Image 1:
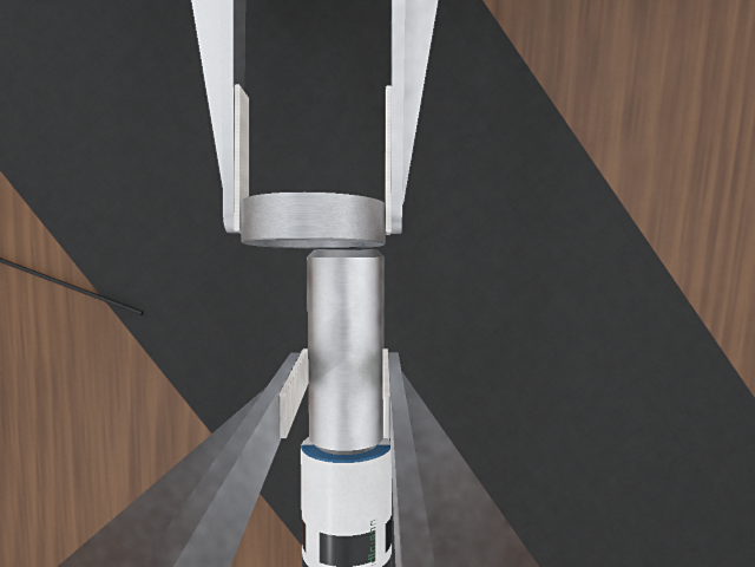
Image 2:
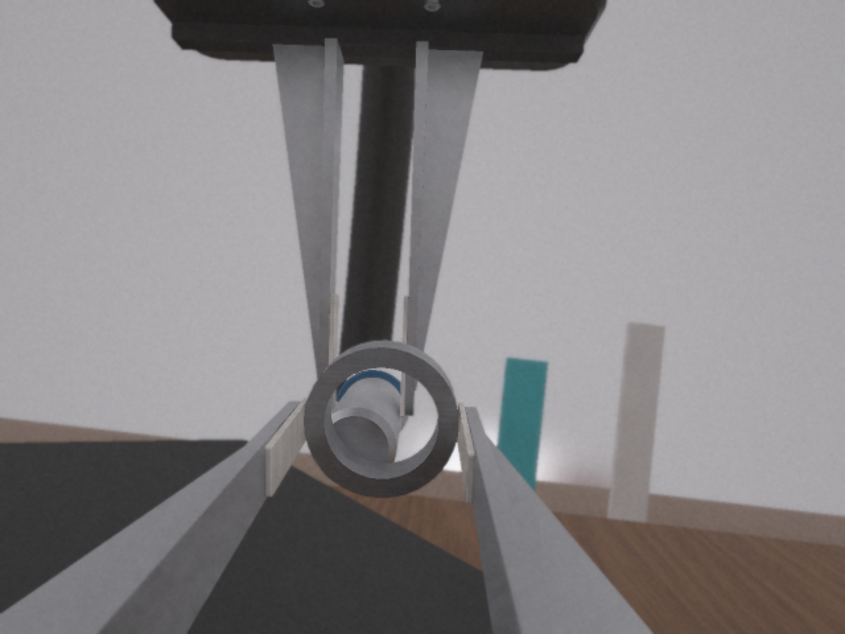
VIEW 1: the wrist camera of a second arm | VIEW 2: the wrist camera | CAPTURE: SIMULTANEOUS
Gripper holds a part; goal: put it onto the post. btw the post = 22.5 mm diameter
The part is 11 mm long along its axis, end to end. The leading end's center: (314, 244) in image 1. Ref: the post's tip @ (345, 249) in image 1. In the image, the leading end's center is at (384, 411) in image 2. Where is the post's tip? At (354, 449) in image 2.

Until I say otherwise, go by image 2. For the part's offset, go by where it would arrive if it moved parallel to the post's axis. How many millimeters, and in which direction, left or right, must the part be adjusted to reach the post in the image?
8 mm, left
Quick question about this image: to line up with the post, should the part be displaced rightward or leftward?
It should be displaced leftward.
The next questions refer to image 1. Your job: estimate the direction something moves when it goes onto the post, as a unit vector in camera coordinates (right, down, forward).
[0.00, 1.00, 0.09]
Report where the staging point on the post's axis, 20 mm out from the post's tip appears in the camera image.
(345, 180)
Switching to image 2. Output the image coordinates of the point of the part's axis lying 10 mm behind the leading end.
(381, 423)
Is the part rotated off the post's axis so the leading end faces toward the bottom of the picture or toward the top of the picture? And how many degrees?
4° up
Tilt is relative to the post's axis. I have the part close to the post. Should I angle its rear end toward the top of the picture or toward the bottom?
Top
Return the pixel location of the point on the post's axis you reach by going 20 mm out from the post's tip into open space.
(345, 472)
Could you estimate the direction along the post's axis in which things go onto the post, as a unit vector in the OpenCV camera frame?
[0.00, -0.06, 1.00]
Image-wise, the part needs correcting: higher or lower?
Lower
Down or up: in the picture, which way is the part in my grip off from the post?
up
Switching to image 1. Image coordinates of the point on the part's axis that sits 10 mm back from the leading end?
(314, 207)
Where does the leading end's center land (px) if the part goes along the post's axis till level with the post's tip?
(314, 250)
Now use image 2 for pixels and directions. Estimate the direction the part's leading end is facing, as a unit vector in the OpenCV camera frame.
[0.00, -0.13, 0.99]
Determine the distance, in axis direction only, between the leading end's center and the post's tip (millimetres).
2
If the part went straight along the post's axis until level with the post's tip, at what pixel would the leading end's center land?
(384, 410)
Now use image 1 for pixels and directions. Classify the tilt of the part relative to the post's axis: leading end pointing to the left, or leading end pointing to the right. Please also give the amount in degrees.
1° left
